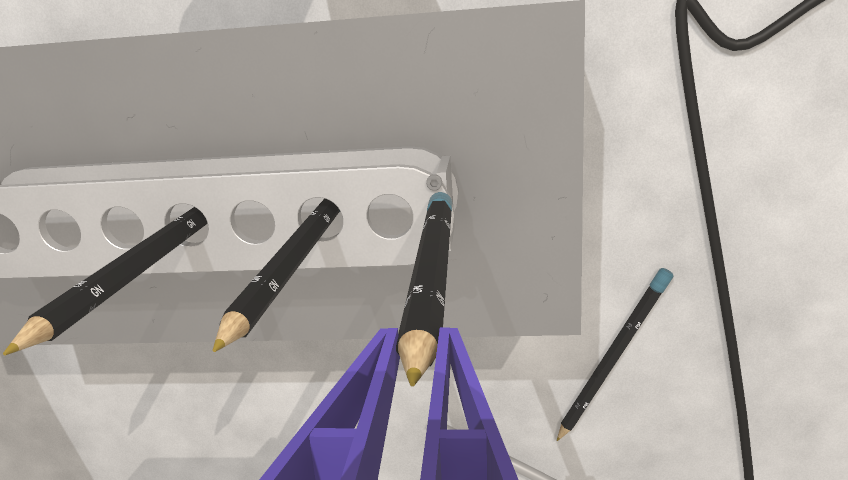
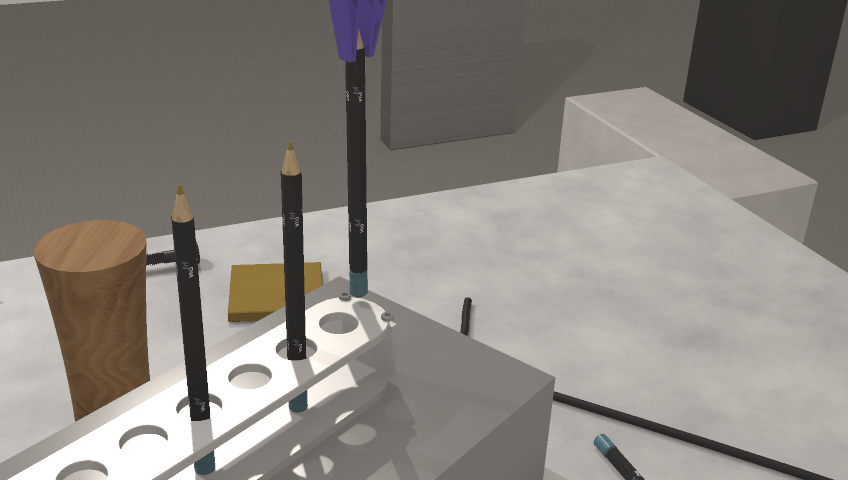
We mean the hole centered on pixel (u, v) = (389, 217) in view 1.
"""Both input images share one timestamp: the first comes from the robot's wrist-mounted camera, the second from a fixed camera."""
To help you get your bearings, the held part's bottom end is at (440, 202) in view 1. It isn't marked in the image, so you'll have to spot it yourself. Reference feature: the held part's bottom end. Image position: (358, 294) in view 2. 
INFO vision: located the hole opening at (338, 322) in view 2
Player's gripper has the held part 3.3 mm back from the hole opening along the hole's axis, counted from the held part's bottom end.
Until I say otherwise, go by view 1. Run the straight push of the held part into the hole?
Not yet. Tilt the held part's back end 4.3 deg to the far side, pivoting on its leading end. Shift the held part 13.7 mm left and 11.7 mm to the far side. Then slide it straight in.
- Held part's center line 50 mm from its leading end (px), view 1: (433, 250)
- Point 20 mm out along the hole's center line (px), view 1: (379, 237)
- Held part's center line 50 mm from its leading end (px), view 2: (356, 180)
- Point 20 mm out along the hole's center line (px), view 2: (338, 279)
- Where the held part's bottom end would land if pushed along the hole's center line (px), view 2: (358, 301)
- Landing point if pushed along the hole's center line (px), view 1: (441, 200)
